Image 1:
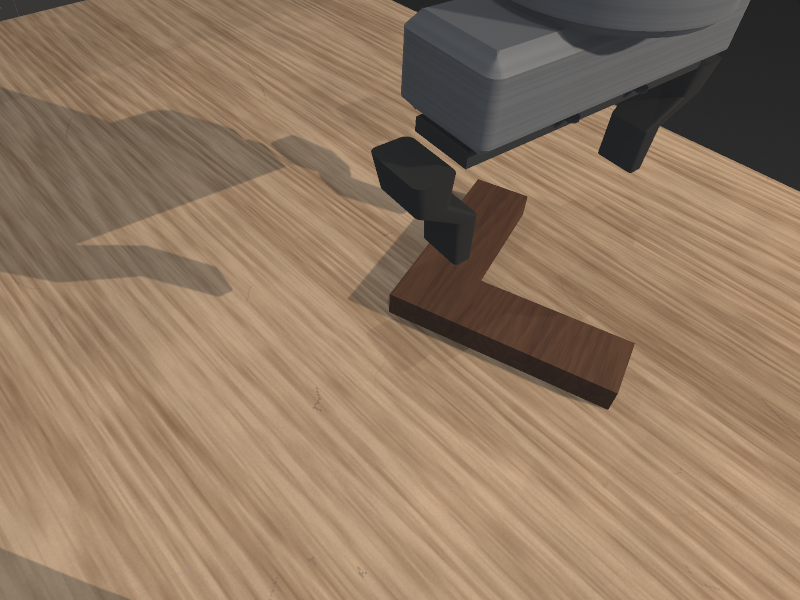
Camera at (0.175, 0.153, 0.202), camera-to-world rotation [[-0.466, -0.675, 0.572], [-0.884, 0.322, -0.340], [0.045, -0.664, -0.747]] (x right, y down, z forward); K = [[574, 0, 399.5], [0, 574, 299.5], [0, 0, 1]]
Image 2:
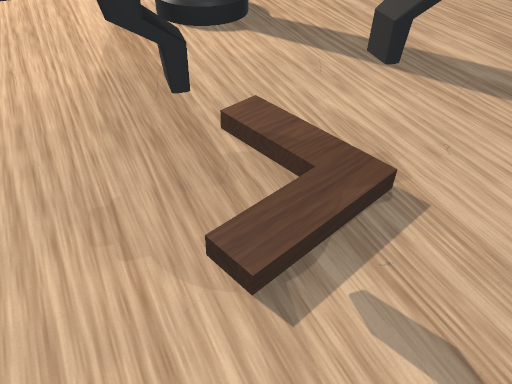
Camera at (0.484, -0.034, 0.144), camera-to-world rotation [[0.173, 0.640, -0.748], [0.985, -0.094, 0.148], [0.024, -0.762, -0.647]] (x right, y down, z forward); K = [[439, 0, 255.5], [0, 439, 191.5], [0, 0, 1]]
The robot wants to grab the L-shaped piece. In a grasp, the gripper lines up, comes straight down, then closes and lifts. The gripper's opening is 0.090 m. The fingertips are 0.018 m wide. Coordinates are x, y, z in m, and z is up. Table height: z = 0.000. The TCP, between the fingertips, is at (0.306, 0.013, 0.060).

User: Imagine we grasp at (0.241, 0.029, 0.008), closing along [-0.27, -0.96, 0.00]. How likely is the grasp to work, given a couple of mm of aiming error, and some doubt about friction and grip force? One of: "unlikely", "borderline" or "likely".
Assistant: unlikely
